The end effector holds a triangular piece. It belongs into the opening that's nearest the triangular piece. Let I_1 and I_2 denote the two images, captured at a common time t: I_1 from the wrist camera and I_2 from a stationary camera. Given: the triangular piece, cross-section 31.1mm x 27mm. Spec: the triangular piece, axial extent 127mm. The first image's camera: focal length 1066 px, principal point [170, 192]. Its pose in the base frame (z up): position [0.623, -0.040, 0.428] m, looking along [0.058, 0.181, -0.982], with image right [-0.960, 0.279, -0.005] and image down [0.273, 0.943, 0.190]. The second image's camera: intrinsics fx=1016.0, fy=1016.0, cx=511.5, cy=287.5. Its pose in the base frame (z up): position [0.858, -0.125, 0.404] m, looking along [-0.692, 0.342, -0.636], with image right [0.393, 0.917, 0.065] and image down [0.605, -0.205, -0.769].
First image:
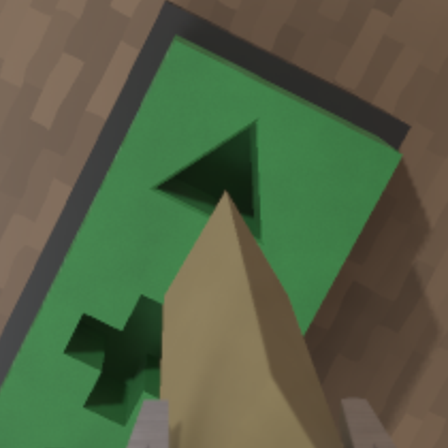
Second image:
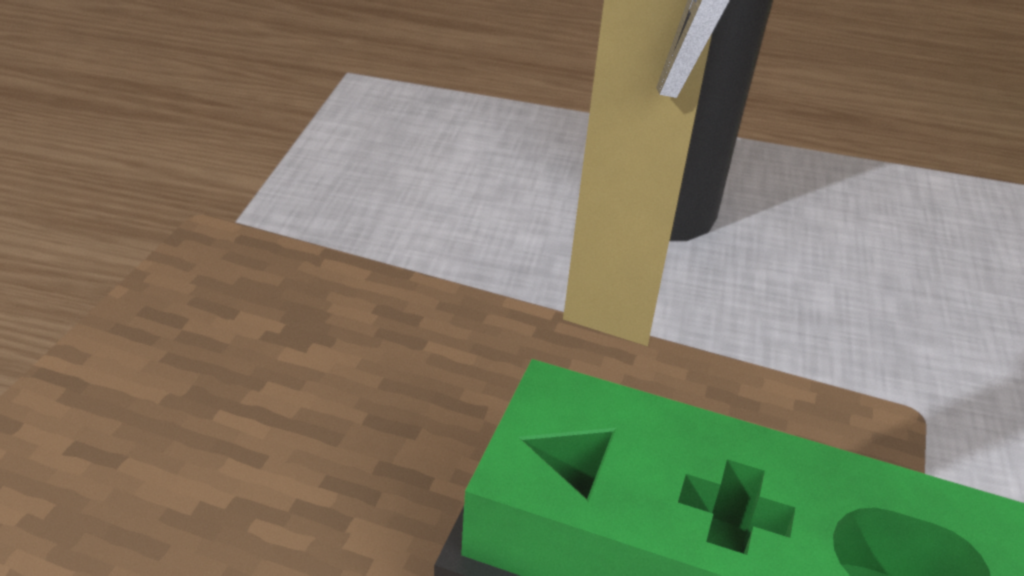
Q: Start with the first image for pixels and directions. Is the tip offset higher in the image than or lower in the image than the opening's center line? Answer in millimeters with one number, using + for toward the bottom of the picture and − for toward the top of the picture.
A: 5.3

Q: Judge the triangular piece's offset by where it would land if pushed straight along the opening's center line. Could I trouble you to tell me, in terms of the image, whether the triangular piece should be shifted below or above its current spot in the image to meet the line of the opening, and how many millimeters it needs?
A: Above, 5.3 mm

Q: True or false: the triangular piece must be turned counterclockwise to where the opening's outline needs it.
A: False

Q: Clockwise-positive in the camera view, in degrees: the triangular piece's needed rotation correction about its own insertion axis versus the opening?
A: 27.2°

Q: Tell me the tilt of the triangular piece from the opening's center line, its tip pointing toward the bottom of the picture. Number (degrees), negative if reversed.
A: 0.0

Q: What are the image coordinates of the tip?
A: [226, 261]

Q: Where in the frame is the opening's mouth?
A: [224, 184]

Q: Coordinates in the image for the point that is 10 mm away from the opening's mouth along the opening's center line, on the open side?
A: [225, 190]

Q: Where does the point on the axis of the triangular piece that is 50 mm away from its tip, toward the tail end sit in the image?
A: [237, 324]

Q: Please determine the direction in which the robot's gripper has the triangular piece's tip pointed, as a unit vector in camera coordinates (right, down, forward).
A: [0.01, -0.19, 0.98]

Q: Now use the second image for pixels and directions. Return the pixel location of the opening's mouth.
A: [574, 454]

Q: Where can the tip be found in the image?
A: [612, 317]

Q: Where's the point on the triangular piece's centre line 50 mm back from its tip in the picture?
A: [632, 200]

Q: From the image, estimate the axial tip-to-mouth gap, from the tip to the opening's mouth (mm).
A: 75.8 mm

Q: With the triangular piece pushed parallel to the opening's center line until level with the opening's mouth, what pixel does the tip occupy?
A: [588, 459]

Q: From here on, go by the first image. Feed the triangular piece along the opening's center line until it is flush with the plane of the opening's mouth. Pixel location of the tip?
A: [215, 201]

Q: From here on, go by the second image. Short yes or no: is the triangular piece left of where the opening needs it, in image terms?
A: No

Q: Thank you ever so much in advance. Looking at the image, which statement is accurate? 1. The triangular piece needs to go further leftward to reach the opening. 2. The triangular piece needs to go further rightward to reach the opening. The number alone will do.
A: 1
